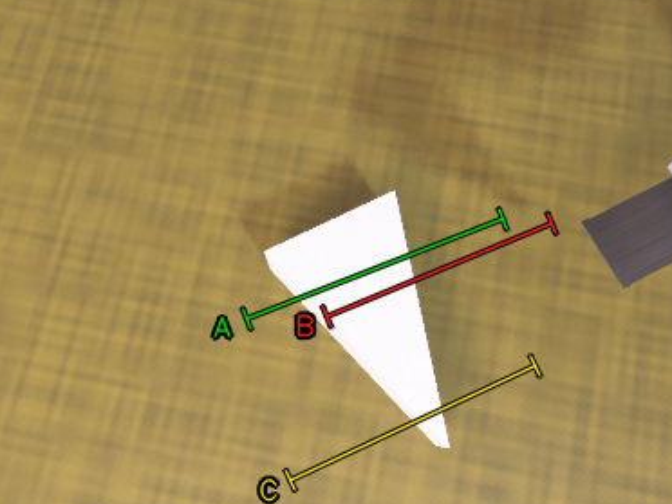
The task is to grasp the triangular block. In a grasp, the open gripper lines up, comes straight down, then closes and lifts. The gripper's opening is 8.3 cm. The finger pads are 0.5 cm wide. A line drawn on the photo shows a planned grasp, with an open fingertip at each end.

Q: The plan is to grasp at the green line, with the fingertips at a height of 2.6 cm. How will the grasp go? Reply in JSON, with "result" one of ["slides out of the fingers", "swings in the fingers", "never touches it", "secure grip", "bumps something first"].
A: {"result": "never touches it"}
